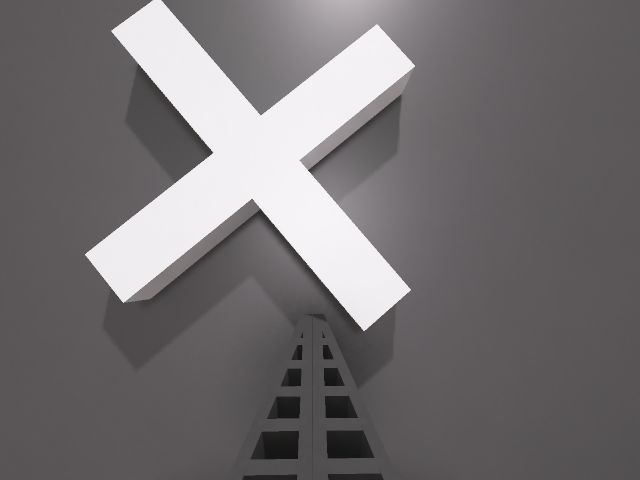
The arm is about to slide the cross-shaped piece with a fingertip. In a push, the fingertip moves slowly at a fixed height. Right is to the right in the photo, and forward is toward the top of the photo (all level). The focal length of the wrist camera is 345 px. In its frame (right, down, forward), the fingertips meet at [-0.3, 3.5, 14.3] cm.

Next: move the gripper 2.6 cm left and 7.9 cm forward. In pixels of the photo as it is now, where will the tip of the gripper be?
[252, 138]

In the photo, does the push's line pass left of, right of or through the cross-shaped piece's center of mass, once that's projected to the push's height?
Through it

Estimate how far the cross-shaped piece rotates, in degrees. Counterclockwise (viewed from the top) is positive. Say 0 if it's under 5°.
0
